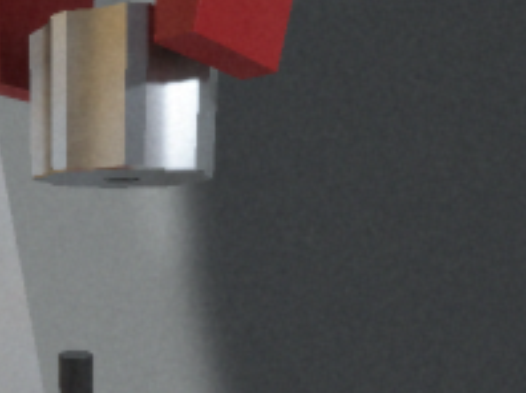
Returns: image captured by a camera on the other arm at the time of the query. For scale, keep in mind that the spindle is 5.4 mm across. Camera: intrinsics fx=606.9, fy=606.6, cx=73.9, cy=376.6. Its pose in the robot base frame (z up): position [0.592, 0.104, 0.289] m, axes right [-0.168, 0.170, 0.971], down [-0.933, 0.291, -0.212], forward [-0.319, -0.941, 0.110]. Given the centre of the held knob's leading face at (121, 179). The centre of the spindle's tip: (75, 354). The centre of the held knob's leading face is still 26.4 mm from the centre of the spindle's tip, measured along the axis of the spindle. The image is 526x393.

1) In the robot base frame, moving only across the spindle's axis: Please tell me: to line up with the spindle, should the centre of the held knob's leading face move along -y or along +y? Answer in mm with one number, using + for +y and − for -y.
2.6
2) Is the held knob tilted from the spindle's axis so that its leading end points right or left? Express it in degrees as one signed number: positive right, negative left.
-0.1
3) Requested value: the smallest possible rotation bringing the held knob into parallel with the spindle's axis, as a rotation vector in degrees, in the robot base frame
[-1, 1, 5]
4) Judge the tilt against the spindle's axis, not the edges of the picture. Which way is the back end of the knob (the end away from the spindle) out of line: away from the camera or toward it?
Away from the camera
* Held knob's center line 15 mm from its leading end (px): (123, 73)
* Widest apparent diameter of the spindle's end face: 34 px
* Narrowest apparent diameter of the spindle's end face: 9 px
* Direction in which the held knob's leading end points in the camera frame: [0.00, 0.98, 0.21]
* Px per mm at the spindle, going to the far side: 1.7
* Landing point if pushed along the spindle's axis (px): (119, 347)
